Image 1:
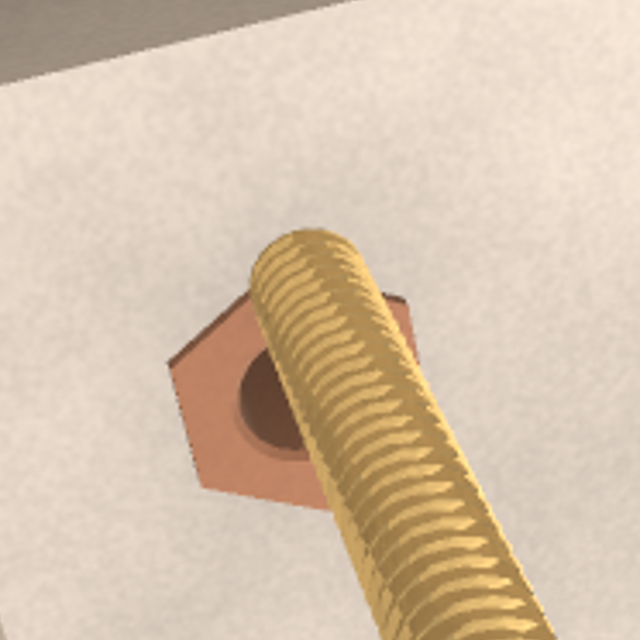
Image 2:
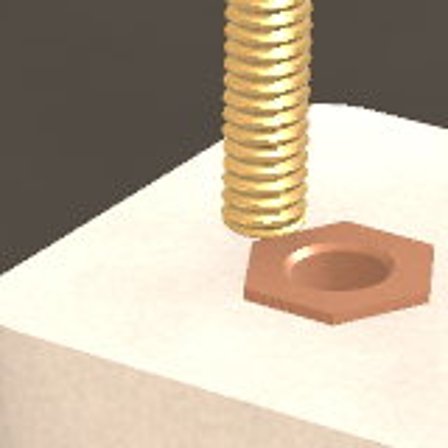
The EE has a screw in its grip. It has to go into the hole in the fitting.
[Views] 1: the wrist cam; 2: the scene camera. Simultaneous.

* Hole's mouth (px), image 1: x=304, y=397
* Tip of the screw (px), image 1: x=306, y=279
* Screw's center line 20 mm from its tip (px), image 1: x=377, y=438
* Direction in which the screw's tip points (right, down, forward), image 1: [-0.27, -0.48, 0.84]
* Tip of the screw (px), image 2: x=263, y=220
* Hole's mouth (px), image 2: x=339, y=266
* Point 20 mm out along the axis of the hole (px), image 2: x=336, y=63
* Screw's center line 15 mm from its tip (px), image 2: x=267, y=73
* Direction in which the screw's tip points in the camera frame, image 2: [-0.01, 0.89, 0.45]
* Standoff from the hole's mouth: 1 mm
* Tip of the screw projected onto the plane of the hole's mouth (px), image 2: x=264, y=235
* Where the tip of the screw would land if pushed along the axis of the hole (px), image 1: x=301, y=270
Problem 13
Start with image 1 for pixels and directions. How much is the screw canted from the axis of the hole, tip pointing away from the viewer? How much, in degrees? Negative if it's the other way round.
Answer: -3
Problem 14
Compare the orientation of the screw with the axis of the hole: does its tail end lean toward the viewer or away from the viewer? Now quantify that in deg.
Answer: 3 degrees away
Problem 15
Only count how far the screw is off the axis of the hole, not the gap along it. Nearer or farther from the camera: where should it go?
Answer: farther
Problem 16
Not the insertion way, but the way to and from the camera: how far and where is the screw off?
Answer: 9 mm too close to the camera
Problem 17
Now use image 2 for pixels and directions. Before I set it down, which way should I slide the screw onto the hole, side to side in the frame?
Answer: Right
